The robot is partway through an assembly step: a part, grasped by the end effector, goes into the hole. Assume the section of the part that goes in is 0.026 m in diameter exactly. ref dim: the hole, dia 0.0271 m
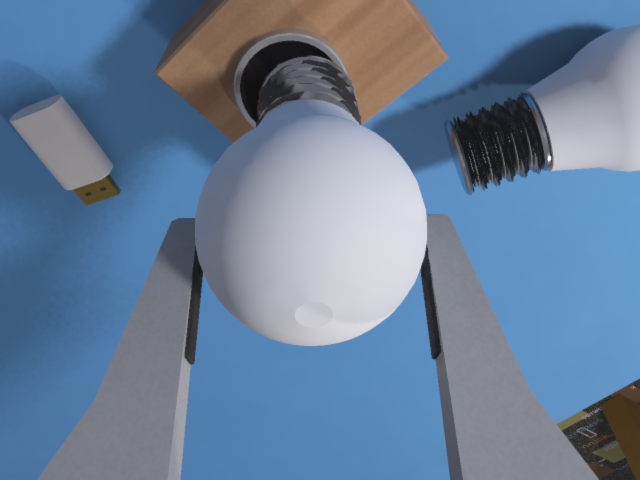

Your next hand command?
Shift the part 4 mm left and 1 mm to the near side. Then guide it straight in.
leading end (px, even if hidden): (307, 101)
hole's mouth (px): (291, 91)
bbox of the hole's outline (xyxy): [240, 40, 342, 136]
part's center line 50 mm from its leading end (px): (311, 218)
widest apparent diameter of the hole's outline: 103 px
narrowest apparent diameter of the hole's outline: 96 px
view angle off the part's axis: 26°
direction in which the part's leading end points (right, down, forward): [-0.03, -0.64, 0.77]
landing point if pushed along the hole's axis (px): (307, 96)
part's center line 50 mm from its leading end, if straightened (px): (311, 218)
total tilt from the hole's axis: 0°
